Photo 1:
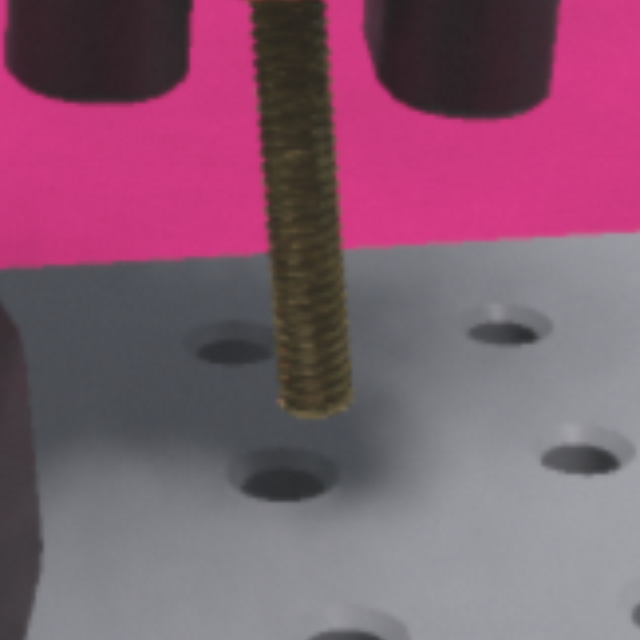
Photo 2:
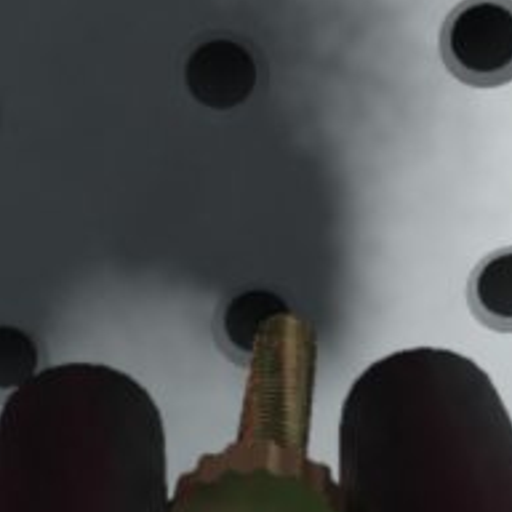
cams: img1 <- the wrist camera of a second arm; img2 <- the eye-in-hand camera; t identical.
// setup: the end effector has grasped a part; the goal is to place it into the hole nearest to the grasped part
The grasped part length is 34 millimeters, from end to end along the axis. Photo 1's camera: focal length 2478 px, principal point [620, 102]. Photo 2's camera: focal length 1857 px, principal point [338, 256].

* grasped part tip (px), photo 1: [316, 402]
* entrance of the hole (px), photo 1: [283, 473]
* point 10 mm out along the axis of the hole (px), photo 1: [287, 335]
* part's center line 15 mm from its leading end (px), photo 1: [301, 191]
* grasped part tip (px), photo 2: [286, 342]
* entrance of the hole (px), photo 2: [258, 326]
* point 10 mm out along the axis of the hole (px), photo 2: [261, 374]
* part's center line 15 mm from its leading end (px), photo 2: [274, 425]
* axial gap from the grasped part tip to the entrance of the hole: 5.0 mm
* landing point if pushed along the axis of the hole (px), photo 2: [283, 319]
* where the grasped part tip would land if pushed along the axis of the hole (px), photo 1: [314, 469]
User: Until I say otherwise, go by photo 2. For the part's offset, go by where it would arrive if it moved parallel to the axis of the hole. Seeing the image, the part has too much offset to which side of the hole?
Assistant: The right
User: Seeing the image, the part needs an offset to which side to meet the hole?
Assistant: The left
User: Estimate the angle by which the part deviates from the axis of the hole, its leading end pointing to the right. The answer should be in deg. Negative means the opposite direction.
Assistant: 5
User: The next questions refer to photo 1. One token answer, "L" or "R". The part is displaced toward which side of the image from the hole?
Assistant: R
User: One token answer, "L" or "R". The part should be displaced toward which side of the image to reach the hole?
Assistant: L
